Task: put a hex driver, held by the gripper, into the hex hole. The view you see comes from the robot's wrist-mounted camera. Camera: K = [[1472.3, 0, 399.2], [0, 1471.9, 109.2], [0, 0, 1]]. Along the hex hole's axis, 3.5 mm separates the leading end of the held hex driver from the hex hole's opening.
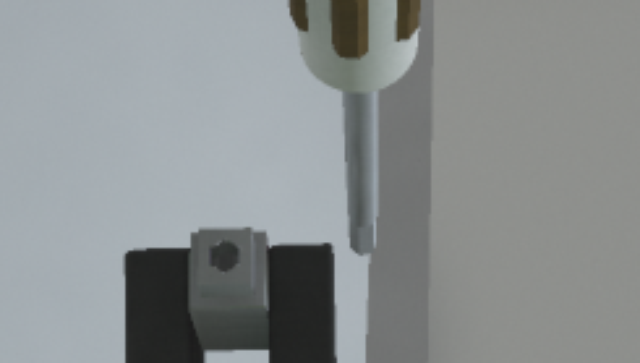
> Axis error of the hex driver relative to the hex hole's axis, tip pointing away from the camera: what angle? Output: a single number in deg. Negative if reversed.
-0.2

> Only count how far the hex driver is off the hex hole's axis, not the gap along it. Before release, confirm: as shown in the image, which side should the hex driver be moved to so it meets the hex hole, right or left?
Left

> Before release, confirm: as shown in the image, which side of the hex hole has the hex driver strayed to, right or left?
Right

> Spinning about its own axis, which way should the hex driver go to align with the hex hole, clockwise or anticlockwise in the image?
It should go anticlockwise.

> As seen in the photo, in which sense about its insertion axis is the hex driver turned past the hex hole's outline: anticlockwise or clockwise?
clockwise

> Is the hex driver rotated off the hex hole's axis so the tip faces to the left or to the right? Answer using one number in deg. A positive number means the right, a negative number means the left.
1.0

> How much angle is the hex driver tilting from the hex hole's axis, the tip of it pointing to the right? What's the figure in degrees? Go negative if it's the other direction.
1.0

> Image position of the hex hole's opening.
[224, 255]

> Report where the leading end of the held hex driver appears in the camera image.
[363, 244]

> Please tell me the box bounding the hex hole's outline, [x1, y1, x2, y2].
[210, 240, 239, 270]

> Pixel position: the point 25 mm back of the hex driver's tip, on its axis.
[361, 161]

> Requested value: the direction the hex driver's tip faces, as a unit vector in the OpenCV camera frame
[-0.01, 0.42, 0.91]

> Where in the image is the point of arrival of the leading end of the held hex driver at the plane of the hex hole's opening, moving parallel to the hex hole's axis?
[362, 253]

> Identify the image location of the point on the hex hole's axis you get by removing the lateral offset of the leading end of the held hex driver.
[222, 246]
